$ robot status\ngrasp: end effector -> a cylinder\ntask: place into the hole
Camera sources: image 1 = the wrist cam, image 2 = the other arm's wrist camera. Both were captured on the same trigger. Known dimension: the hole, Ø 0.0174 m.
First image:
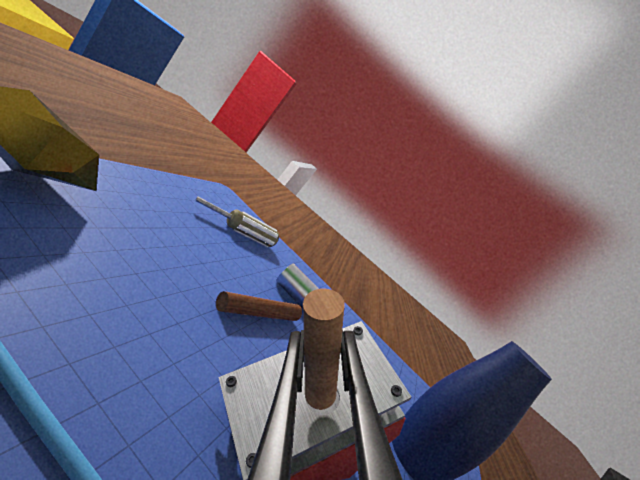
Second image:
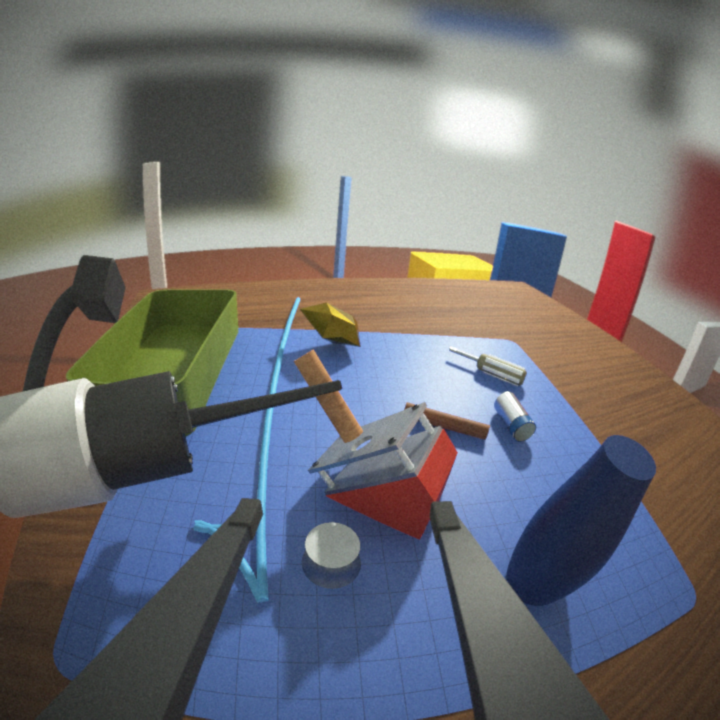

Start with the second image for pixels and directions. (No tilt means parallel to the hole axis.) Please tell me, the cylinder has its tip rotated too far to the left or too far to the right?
Too far to the left.
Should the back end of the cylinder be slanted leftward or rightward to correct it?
It should be slanted leftward.
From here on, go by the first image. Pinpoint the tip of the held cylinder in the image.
(320, 393)
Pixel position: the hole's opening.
(322, 397)
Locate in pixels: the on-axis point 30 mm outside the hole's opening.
(322, 365)
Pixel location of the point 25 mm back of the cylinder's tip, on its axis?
(321, 364)
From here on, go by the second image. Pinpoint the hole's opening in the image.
(361, 443)
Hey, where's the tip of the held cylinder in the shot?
(353, 436)
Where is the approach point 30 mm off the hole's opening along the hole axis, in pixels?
(337, 407)
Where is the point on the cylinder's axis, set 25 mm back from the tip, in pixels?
(334, 405)
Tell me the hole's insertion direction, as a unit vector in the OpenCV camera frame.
[0.55, 0.83, 0.11]
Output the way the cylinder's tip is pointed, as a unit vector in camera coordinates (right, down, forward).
[0.51, 0.85, 0.10]
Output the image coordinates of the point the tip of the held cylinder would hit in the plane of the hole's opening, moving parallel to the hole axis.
(359, 444)
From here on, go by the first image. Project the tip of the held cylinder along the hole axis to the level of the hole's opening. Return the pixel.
(320, 400)
